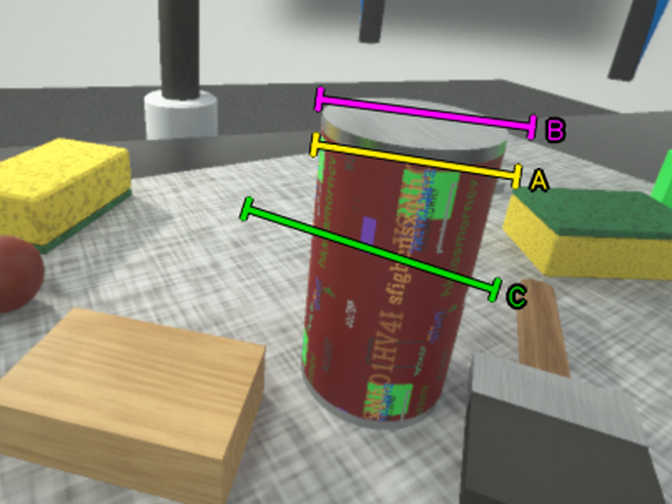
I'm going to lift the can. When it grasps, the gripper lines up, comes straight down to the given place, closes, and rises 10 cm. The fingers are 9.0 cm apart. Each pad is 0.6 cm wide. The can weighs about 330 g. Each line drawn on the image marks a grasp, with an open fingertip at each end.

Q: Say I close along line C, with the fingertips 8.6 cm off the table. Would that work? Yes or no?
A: No
